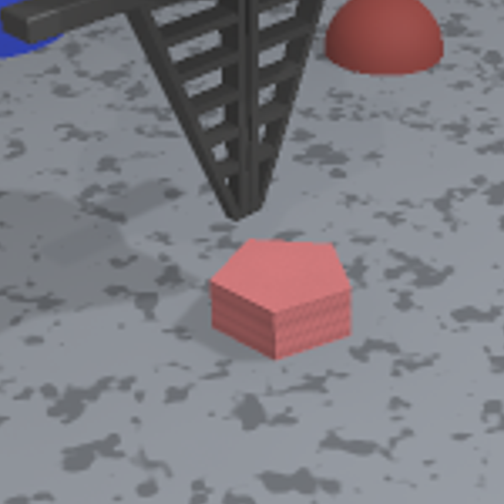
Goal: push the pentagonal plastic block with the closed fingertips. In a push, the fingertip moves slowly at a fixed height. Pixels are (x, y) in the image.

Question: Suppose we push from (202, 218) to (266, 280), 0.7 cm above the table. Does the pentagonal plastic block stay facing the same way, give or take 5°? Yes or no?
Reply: Yes
